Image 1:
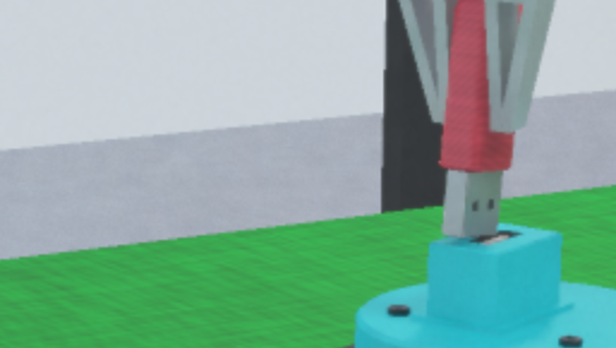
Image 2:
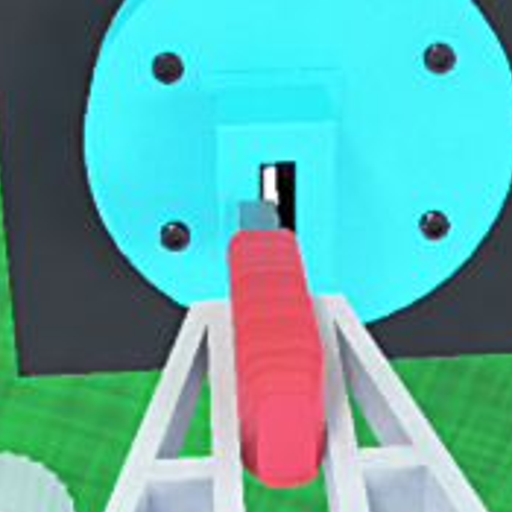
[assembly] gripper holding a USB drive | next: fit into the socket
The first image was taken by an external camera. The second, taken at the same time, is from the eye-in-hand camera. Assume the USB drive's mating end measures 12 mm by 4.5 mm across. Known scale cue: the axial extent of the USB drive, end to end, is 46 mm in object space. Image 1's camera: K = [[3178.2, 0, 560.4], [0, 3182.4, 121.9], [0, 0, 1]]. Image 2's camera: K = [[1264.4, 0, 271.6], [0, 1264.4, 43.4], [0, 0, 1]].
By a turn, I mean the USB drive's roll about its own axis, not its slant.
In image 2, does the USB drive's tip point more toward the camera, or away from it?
Away
